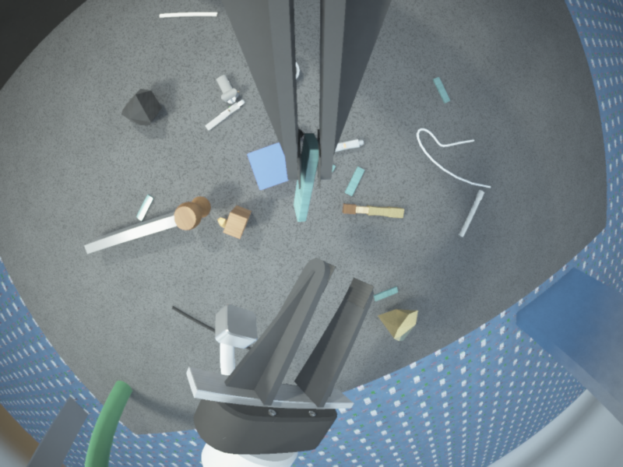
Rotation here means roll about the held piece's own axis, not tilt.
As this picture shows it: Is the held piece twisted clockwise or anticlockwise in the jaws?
anticlockwise
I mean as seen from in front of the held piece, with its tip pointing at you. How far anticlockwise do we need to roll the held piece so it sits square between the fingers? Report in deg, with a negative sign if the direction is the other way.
12
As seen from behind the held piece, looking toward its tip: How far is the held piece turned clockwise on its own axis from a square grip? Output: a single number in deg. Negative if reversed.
-12
